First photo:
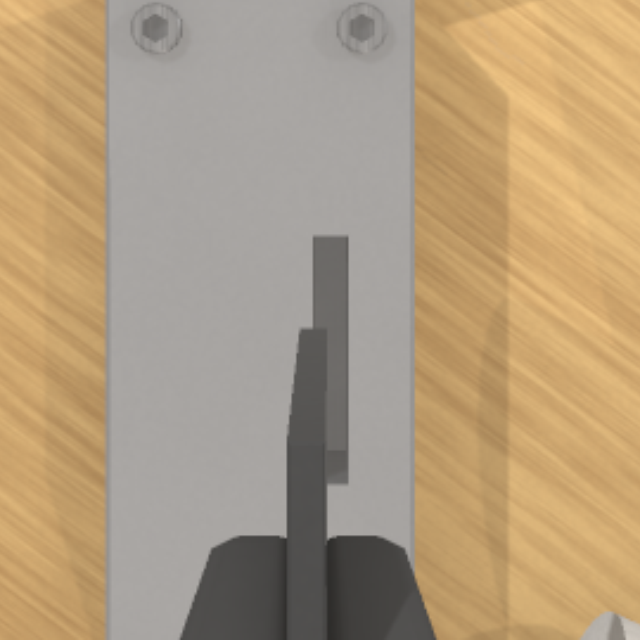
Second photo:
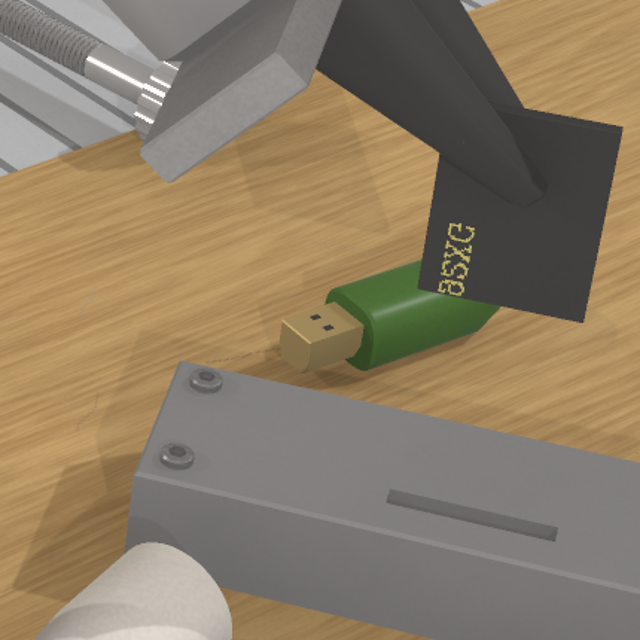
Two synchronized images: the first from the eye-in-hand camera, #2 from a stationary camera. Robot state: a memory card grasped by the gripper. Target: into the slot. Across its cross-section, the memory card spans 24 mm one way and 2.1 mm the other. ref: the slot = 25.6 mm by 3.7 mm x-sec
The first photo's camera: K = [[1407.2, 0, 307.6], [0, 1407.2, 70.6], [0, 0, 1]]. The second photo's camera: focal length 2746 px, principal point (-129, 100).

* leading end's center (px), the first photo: (313, 485)
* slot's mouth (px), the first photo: (330, 360)
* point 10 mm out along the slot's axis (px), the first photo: (331, 381)
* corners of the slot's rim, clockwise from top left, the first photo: (313, 236), (348, 236), (348, 484), (313, 484)
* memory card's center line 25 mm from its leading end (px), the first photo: (308, 613)
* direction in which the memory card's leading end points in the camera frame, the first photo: [0.02, -0.01, 1.00]
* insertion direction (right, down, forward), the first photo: [0.01, 0.00, 1.00]
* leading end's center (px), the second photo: (500, 303)
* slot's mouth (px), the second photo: (471, 515)
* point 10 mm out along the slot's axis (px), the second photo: (481, 462)
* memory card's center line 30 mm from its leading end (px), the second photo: (533, 125)
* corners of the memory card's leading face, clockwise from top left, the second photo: (419, 282), (584, 316), (583, 324), (416, 289)
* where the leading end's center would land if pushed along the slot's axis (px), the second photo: (461, 506)
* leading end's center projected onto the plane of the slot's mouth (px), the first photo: (314, 377)
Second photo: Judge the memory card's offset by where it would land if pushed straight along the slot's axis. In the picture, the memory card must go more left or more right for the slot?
More right
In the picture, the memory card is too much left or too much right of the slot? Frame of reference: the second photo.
Too much left
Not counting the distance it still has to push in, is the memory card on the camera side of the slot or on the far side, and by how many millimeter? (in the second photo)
On the far side, 2 mm.
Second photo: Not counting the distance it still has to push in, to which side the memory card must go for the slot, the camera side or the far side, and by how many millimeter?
To the camera side, 2 mm.
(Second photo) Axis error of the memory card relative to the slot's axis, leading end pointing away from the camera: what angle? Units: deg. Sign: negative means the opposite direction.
0
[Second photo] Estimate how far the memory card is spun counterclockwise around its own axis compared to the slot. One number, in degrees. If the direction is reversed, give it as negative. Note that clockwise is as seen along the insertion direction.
0
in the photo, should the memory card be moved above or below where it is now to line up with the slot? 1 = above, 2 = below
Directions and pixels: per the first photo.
1
